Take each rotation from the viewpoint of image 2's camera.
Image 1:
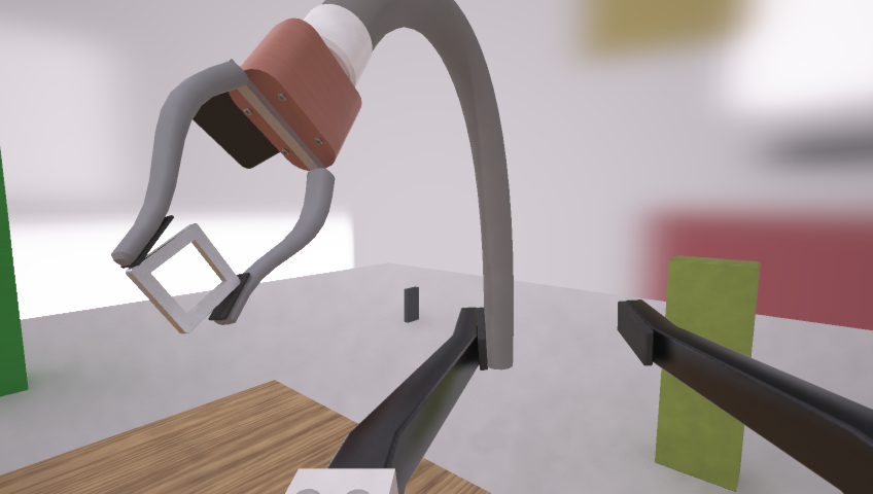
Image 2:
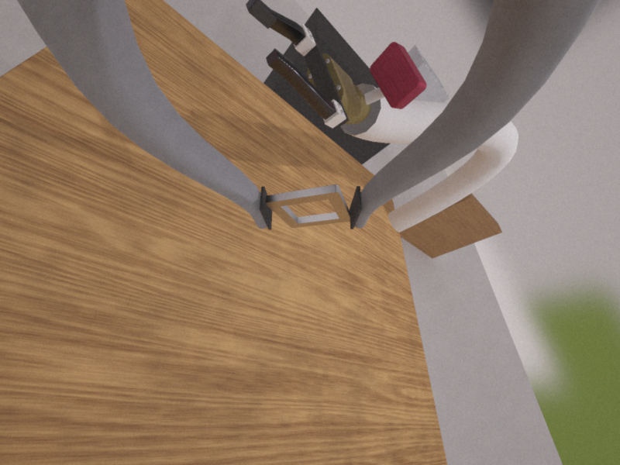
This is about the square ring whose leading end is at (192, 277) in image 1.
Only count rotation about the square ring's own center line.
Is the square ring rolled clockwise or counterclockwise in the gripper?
counterclockwise
